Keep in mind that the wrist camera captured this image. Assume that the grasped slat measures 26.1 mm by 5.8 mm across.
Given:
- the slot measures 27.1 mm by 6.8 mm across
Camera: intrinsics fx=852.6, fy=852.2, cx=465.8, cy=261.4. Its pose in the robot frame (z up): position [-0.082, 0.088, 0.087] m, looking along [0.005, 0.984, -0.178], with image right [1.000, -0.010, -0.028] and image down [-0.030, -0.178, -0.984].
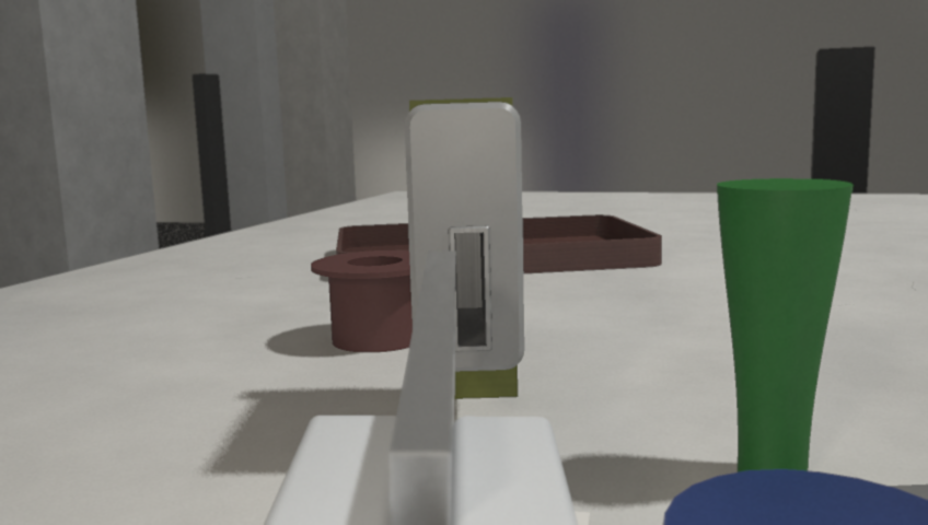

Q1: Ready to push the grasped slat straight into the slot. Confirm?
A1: Not yet. Turn the grasped slat 2° counterclockwise, as seen from its back end. Shift the grasped slat 6.4 mm right and 0.6 mm up in the image. Then push it straight in.

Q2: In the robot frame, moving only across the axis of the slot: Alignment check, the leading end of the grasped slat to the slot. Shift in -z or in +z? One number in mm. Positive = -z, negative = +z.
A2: -0.4

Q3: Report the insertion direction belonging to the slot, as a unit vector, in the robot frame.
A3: [0.00, 1.00, 0.00]

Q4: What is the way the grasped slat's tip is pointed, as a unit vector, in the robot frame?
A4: [0.00, 1.00, 0.03]

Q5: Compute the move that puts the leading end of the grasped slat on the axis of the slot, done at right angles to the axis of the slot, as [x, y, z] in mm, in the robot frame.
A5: [6.4, 0.0, 0.4]

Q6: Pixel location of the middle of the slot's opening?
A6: (470, 290)

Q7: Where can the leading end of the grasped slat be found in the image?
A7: (441, 311)

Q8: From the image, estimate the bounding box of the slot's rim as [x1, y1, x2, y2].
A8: [454, 232, 486, 347]

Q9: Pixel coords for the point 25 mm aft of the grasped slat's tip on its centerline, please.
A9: (438, 347)

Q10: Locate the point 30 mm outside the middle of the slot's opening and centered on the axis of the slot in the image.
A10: (473, 322)

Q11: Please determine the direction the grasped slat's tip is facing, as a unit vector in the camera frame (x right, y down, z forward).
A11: [-0.01, -0.21, 0.98]

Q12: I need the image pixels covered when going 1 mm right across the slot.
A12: 4.3

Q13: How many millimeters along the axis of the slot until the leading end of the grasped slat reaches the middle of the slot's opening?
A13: Can't tell exactly when looking along the axis: roughly 12 to 33 mm. A side view would help.

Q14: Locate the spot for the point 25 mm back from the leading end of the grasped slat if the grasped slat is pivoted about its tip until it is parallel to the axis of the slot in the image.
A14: (439, 343)

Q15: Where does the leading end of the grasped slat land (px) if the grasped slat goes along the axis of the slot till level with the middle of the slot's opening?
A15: (443, 292)
